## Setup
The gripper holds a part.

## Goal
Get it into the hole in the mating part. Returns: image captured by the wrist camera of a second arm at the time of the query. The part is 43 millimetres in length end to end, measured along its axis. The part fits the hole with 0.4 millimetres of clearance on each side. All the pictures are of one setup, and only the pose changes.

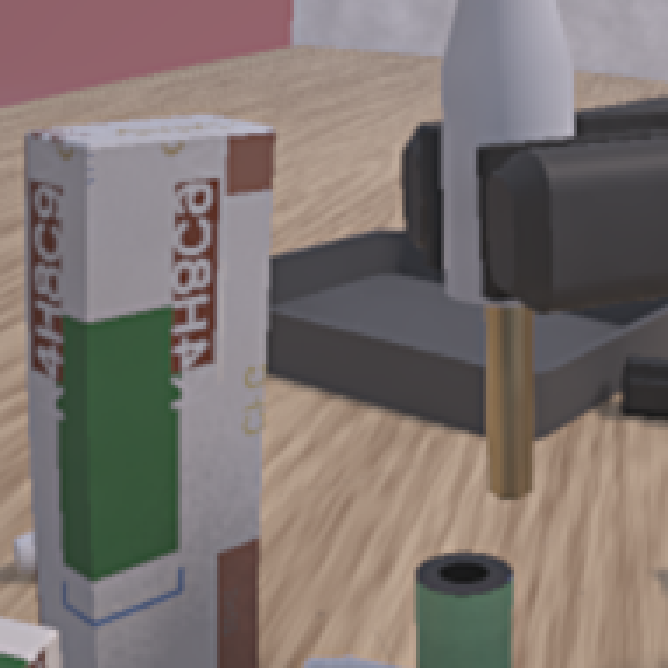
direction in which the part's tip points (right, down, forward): [0.02, 0.95, 0.32]

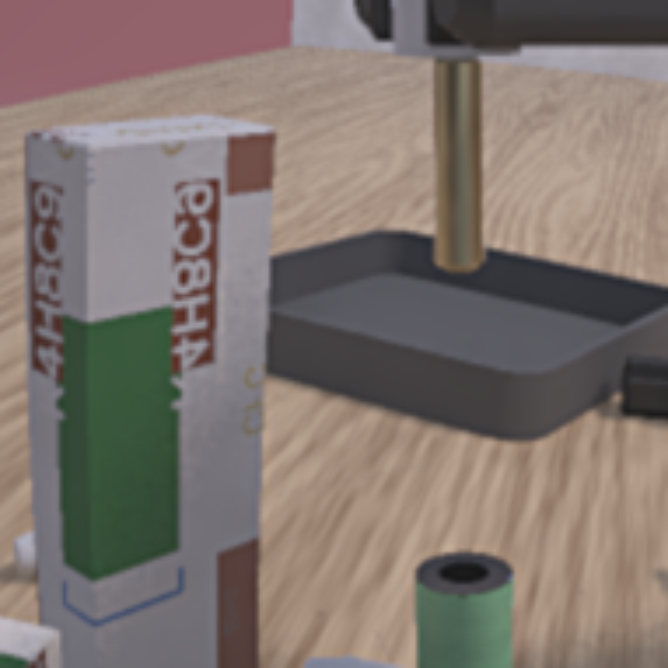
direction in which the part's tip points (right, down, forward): [0.01, 0.95, 0.32]
